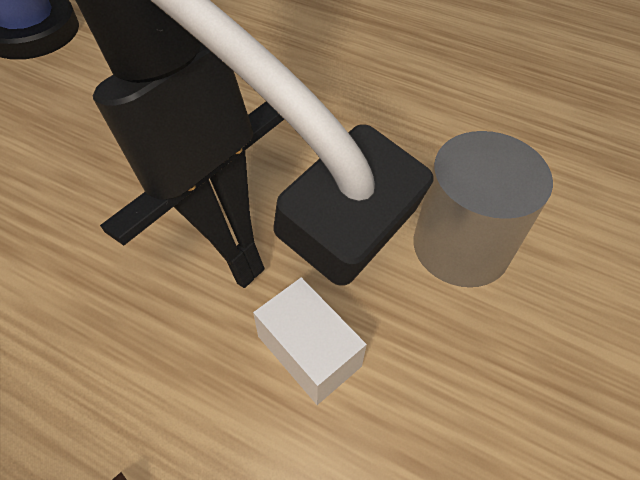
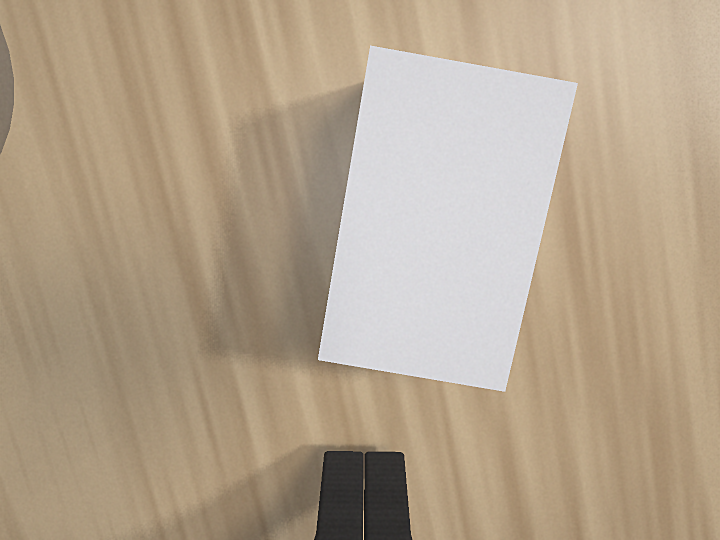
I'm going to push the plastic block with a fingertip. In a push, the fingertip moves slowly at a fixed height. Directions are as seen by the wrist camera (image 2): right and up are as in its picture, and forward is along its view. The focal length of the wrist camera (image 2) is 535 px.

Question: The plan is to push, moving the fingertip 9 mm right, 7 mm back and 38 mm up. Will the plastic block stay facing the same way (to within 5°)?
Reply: Yes.
